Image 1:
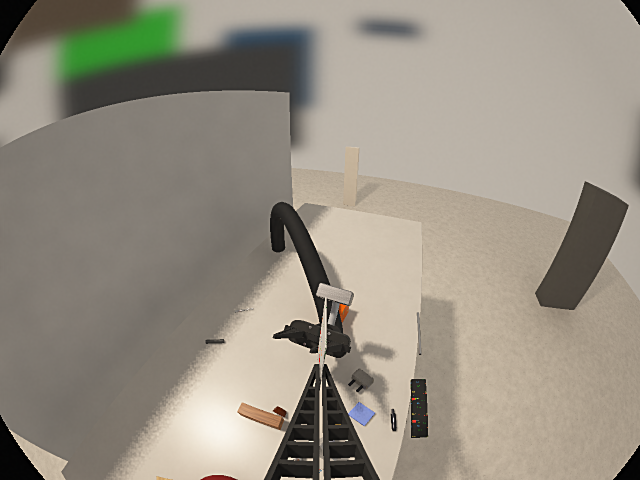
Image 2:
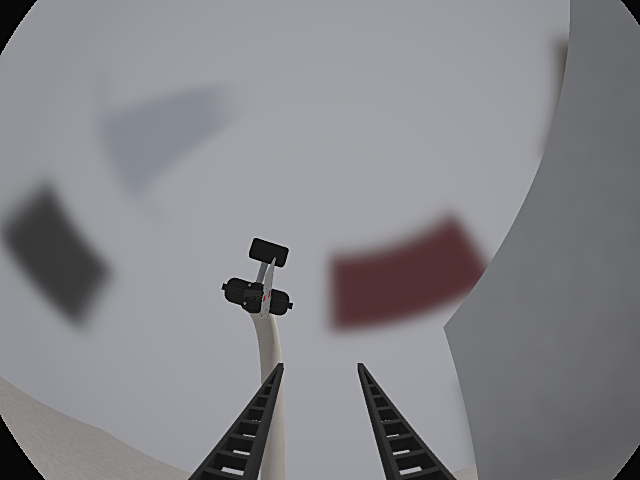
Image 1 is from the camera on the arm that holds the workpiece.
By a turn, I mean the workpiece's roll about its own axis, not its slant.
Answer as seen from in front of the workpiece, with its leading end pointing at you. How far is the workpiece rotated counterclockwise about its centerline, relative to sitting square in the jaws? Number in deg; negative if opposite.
6.8
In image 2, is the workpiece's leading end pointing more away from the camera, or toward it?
Toward
